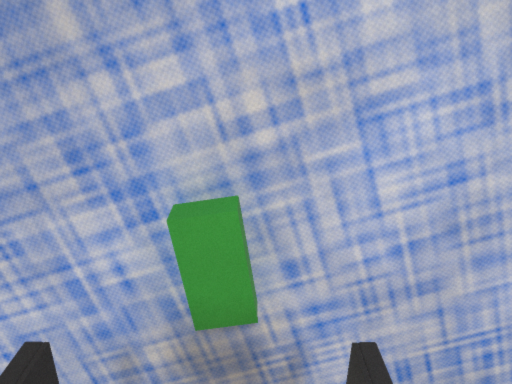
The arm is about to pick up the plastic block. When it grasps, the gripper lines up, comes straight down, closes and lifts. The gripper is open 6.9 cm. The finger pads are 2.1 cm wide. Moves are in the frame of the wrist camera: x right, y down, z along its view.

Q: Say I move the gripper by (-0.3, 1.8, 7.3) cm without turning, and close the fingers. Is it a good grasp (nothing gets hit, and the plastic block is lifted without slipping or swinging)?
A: No
